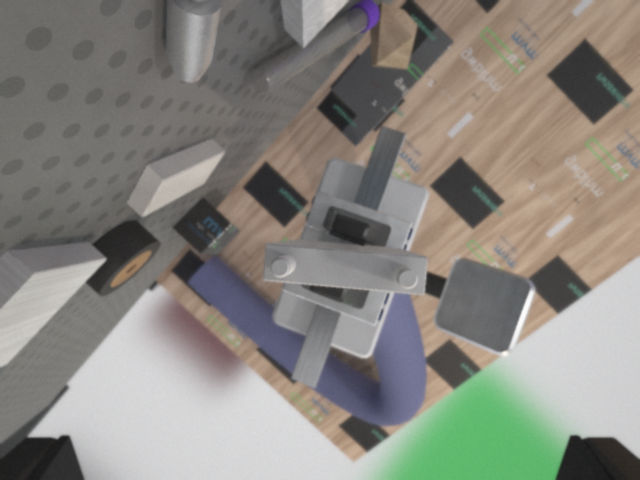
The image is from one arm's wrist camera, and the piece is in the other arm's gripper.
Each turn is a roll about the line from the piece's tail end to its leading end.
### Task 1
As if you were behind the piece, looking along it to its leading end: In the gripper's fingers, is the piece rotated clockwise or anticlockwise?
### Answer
Clockwise
